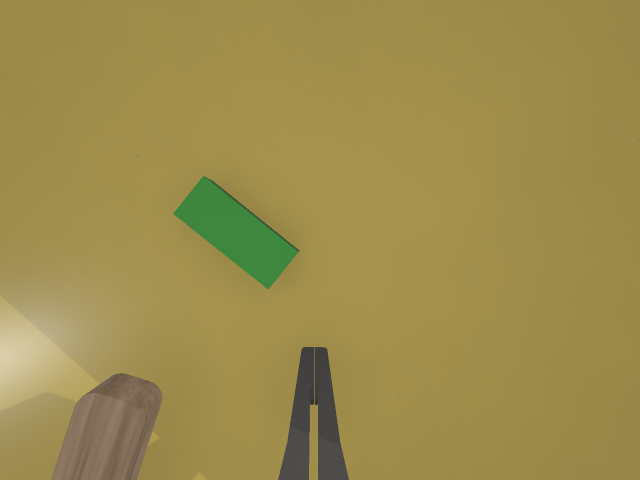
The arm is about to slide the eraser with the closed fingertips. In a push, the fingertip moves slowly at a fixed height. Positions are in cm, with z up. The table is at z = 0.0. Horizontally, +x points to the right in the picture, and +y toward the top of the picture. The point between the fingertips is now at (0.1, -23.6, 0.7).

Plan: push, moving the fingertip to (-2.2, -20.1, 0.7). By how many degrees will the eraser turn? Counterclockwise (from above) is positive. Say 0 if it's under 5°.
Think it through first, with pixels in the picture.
The push goes from (314, 349) to (263, 273).
In the picture, it goes mostly up.
The center of mass is at (239, 233).
The push's line passes through the center of mass.
Pushing up, through the center of mass, slides it with almost no turn.
Answer: 0

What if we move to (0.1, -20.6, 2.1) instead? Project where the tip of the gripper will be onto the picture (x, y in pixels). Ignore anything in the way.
(314, 290)

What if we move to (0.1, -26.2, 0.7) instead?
(314, 407)

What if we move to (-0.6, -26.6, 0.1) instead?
(298, 408)
